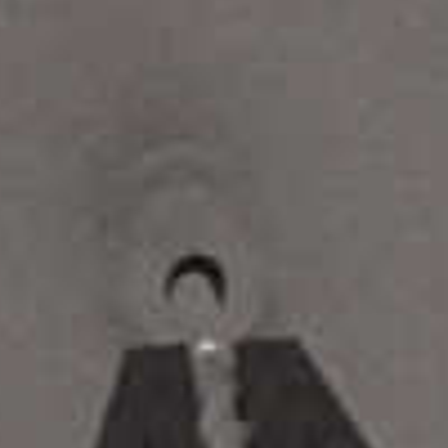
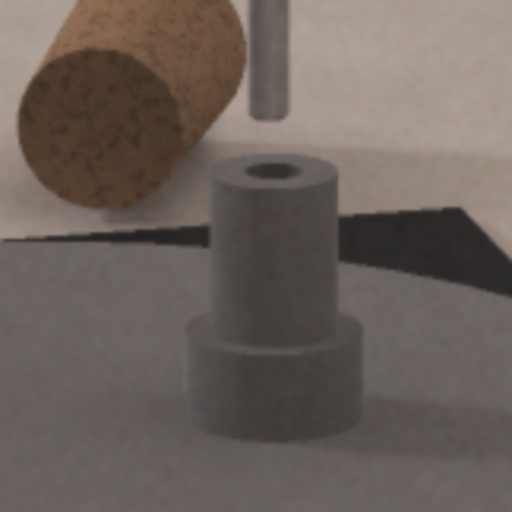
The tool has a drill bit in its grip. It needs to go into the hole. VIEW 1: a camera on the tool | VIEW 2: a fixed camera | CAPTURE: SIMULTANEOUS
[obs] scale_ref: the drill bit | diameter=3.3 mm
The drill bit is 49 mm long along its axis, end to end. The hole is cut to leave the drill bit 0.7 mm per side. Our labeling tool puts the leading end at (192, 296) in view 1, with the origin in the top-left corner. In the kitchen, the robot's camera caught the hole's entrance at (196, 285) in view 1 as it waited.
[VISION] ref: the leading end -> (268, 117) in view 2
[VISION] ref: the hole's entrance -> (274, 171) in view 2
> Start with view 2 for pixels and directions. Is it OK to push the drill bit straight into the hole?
Yes. It's lined up and straight, so slide it straight in.
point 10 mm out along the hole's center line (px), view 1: (204, 316)
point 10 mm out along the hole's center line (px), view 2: (274, 49)
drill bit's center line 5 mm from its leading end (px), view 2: (268, 56)
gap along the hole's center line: 4.6 mm
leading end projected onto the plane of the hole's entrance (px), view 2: (268, 172)
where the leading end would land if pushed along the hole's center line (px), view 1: (188, 282)
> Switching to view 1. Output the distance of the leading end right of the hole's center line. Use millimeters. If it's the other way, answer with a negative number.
-0.6
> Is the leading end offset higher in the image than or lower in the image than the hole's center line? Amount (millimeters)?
higher, 0.2 mm
